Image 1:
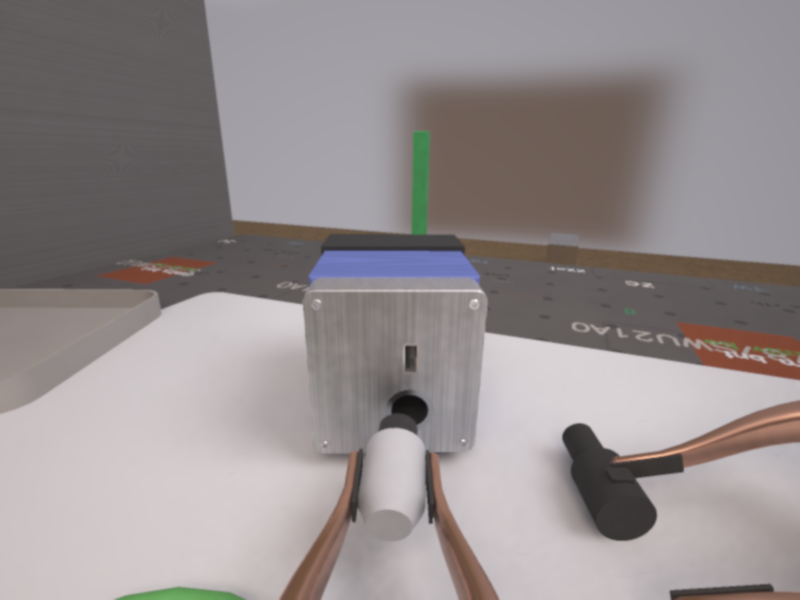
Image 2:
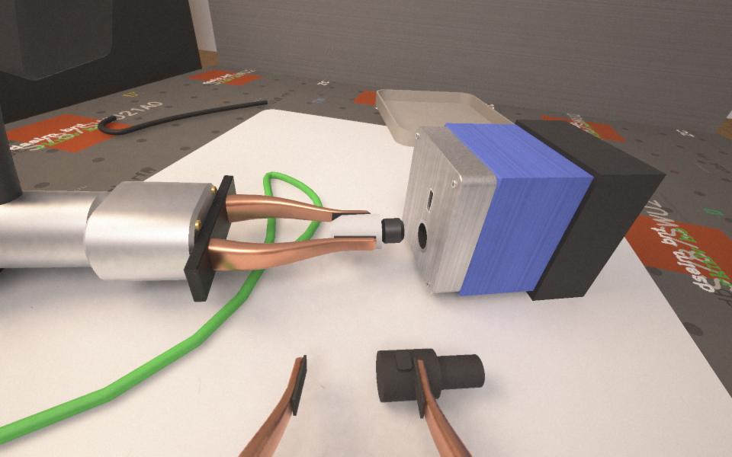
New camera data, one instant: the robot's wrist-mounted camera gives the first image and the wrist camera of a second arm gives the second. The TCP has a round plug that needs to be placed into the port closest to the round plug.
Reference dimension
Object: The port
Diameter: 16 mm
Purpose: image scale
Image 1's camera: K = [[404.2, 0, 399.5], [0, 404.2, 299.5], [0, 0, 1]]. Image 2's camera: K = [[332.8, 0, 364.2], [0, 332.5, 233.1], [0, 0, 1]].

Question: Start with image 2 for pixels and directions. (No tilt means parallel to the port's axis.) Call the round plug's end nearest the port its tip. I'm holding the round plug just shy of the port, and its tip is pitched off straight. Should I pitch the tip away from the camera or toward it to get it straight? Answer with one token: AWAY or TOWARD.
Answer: AWAY
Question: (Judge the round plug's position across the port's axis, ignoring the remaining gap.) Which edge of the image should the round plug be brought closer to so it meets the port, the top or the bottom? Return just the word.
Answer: bottom
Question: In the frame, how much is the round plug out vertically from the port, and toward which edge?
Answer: 3.9 mm, toward the top edge
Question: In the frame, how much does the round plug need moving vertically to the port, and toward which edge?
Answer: 3.9 mm, toward the bottom edge
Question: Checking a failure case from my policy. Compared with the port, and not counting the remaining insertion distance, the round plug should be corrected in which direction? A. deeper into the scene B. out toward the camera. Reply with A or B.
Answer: B
